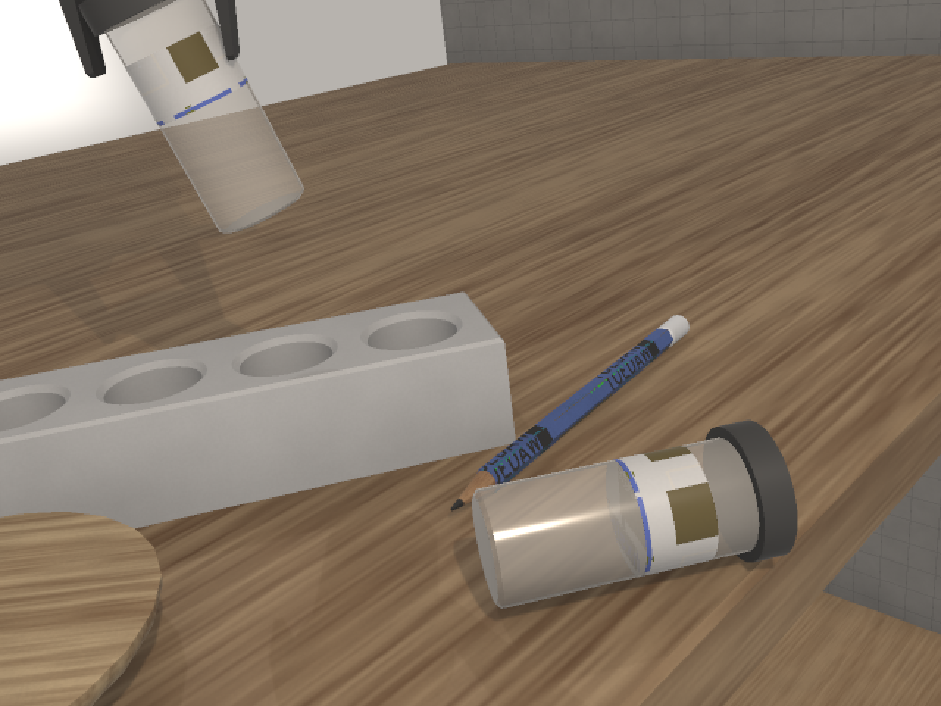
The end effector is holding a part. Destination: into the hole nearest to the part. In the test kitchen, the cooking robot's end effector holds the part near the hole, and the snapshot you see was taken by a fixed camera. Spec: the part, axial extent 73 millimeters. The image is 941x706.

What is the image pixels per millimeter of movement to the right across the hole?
3.2
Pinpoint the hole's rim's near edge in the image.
[288, 371]
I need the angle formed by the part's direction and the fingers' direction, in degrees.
17 degrees
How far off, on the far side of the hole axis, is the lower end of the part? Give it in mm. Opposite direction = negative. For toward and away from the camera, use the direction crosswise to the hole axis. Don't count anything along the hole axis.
-1
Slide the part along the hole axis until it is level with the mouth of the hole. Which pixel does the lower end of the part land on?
[292, 353]
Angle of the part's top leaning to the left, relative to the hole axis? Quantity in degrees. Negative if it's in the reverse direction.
17
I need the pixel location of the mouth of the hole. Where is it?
[285, 354]
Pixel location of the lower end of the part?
[263, 212]
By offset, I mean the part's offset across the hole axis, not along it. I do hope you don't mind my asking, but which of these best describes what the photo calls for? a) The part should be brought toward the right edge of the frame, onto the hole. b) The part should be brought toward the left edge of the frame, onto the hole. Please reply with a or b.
b
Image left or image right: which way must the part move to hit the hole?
Image left
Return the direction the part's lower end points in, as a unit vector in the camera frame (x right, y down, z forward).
[0.40, 0.83, 0.38]
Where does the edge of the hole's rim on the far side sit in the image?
[282, 338]
